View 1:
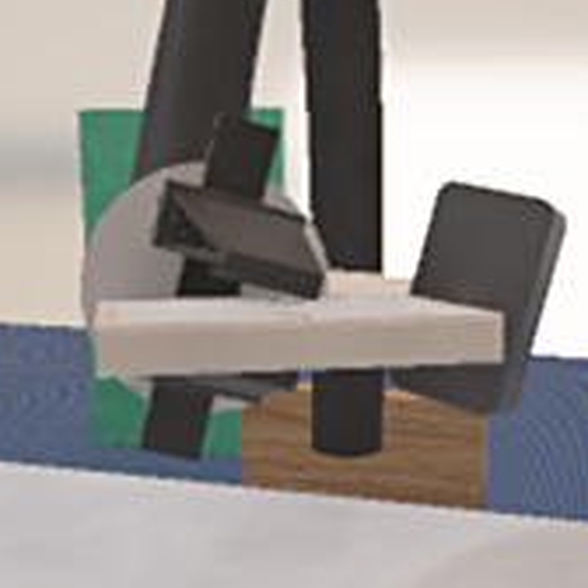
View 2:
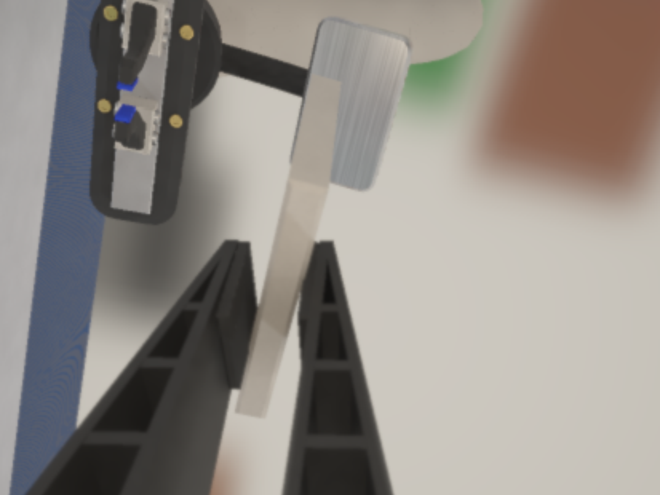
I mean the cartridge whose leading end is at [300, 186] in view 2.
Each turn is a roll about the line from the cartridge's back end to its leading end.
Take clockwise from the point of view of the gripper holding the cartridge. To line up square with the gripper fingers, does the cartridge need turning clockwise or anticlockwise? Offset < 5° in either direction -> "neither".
anticlockwise
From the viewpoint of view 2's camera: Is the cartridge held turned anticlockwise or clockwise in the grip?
clockwise
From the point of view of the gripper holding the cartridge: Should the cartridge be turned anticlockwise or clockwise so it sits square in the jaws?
anticlockwise
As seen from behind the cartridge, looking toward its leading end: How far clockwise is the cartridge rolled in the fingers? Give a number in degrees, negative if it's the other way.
15
